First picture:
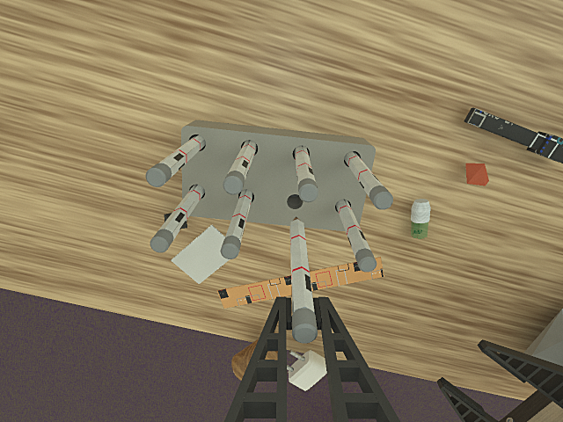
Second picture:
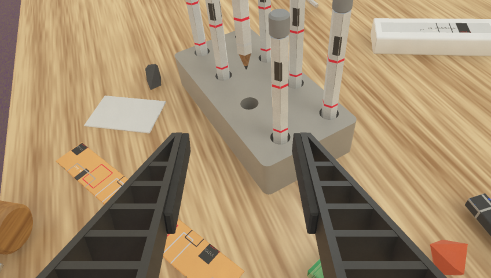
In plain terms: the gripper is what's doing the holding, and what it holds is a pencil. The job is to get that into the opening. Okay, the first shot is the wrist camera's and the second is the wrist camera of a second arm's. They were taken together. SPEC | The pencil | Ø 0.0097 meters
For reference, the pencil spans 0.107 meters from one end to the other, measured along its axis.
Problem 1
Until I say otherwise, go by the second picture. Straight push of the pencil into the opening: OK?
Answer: Yes. It's lined up and straight, so guide it straight in.
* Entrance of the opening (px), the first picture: (294, 201)
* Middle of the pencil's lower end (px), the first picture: (296, 217)
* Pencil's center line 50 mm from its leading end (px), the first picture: (299, 255)
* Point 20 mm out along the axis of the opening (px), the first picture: (295, 212)
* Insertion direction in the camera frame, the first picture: [0.01, -0.40, 0.92]
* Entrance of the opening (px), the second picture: (249, 103)
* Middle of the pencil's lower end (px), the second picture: (246, 68)
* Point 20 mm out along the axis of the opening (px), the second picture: (247, 79)
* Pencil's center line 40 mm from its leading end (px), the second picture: (240, 7)
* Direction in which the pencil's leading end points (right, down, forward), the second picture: [0.08, 0.68, 0.73]
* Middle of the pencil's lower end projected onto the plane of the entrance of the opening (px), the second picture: (249, 103)
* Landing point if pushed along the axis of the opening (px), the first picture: (294, 201)

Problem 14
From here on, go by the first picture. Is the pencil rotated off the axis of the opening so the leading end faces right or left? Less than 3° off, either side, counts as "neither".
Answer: neither

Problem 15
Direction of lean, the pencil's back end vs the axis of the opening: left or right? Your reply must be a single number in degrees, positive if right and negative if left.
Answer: 0
